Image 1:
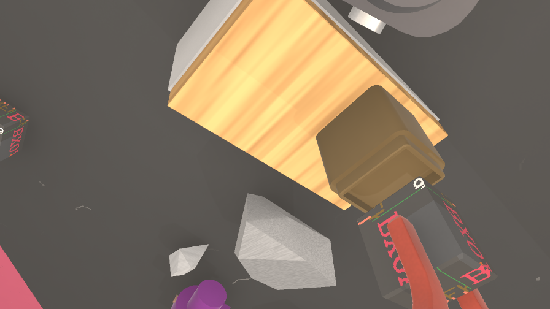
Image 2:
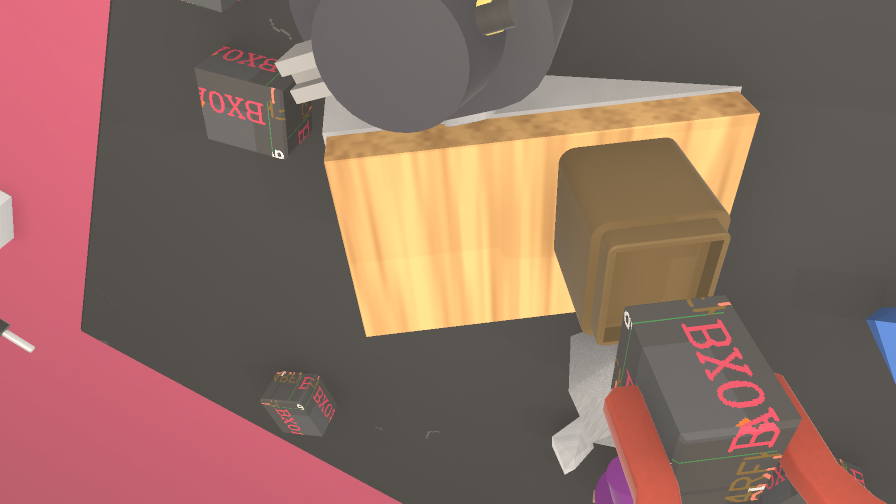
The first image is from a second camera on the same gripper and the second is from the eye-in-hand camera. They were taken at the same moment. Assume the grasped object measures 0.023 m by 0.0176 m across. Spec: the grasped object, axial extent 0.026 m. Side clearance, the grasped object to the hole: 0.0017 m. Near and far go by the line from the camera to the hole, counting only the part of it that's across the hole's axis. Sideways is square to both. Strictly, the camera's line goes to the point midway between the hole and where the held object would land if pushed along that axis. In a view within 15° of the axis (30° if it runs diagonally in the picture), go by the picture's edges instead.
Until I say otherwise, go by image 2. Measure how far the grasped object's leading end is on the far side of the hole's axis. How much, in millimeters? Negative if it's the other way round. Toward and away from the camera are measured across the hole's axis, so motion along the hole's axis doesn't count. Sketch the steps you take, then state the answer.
Image 2: leading end at [662, 341], hole at [659, 294]
Image 1: leading end at [403, 208], hole at [391, 186]
Let g be the gap along the axis, d the offset away from image 2's camera, and s the offset to the right in image 2
s ≈ -3.3 mm
In image 2 it looks 8.0 mm out along the axis: 0.77 g + 0.64 d + 0.01 s = 8.0
In image 1 it looks 0.4 mm across the axis (right is positive): -0.7 d + 0.72 s = 0.4
Solving: g = 13.7 mm, d = -4.0 mm
Answer: -4.0
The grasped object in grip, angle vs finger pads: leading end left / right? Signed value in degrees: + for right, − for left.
0
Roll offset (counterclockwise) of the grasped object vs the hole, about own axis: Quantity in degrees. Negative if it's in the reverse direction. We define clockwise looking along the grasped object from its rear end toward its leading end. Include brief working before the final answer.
Across its leading end, its midline runs from [620, 346] to [705, 335]
Matched to the hole, that would run from [620, 346] to [705, 335]
So it's rolled about 0°
Answer: 0
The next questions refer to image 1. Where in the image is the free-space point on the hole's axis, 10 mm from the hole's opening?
[402, 209]
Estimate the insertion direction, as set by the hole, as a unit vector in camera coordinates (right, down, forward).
[-0.09, -0.65, 0.75]
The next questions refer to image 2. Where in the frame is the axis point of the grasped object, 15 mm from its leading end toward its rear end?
[695, 409]
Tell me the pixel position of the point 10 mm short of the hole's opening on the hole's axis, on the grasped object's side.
[678, 331]
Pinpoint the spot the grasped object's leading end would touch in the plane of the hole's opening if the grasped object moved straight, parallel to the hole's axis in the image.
[638, 290]
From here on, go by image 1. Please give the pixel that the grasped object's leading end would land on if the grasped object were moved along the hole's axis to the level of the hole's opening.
[388, 177]
